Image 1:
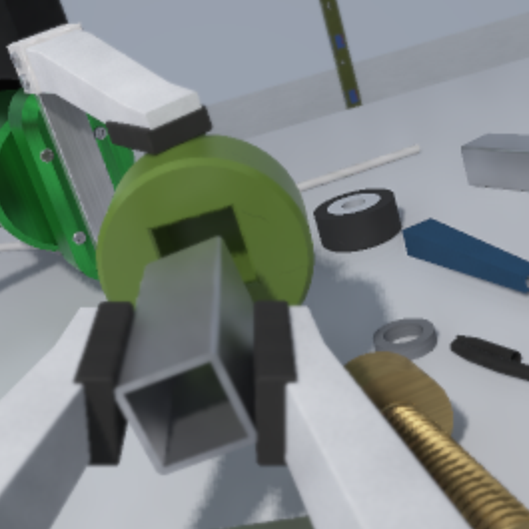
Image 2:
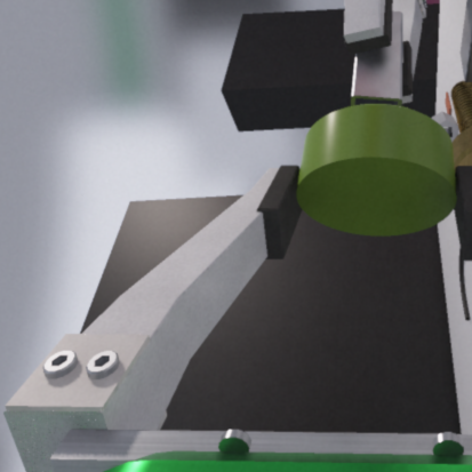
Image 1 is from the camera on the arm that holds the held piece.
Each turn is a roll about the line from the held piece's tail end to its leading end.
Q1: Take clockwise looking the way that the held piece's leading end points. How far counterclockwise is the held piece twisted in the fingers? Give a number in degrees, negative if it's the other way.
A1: 23
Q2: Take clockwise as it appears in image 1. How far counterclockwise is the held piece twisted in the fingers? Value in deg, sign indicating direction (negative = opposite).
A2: 23
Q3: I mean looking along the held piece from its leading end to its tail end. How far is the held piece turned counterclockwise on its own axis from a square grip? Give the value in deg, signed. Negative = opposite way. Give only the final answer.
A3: -23
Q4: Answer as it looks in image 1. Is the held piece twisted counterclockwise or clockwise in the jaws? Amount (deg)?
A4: 23 deg counterclockwise
